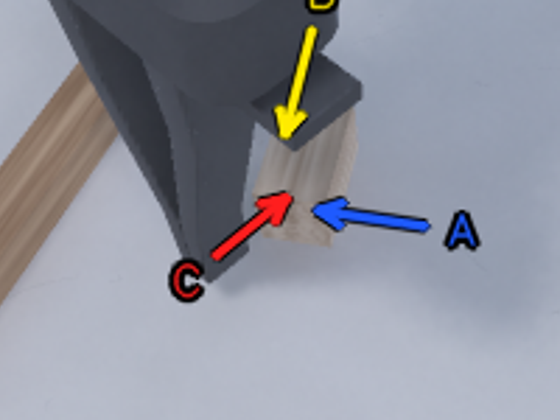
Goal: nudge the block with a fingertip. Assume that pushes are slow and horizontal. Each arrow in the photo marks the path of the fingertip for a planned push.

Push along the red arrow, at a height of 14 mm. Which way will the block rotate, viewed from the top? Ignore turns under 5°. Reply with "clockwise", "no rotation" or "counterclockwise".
no rotation
